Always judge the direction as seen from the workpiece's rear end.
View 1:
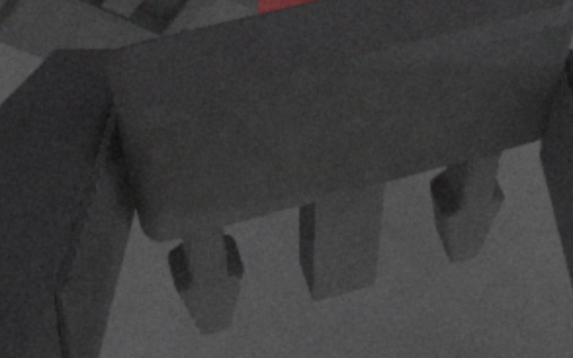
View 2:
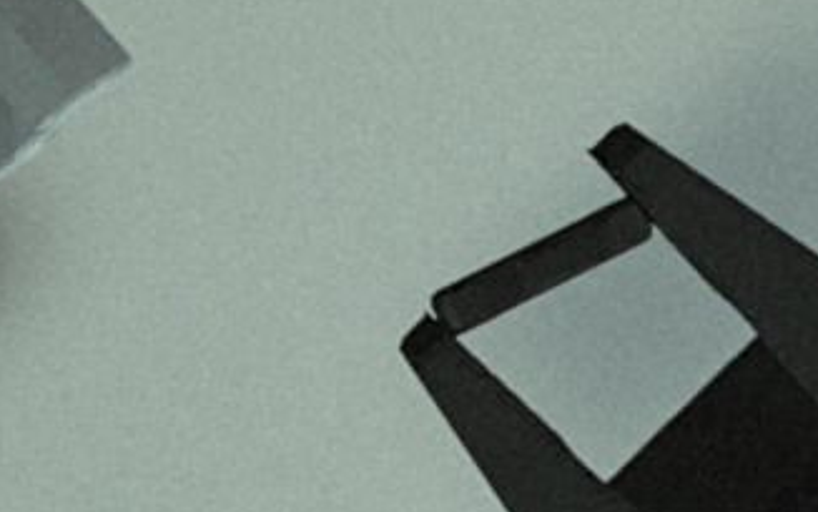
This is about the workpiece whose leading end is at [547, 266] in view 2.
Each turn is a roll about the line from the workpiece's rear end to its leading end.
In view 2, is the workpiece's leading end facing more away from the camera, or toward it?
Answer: toward

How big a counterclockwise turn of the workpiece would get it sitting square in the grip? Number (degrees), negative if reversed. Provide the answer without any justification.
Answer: -18
